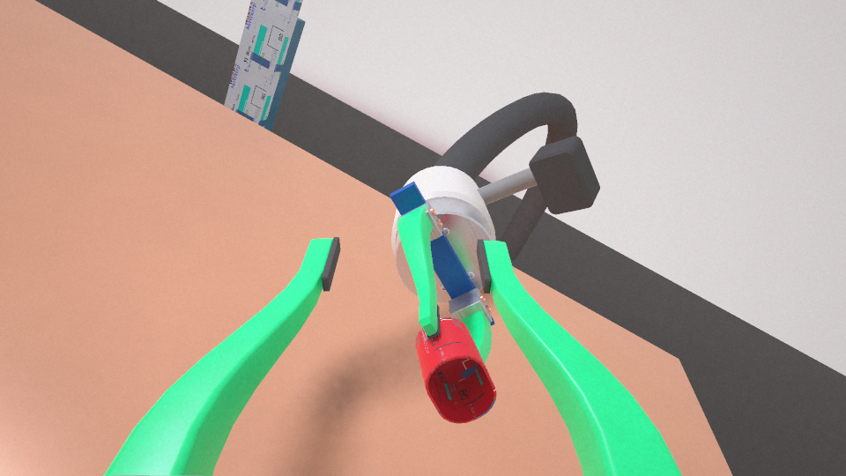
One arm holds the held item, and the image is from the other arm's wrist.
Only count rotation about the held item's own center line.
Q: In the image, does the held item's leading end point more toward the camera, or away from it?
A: Toward
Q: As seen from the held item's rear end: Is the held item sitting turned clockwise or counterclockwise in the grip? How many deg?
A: Counterclockwise, 5 degrees
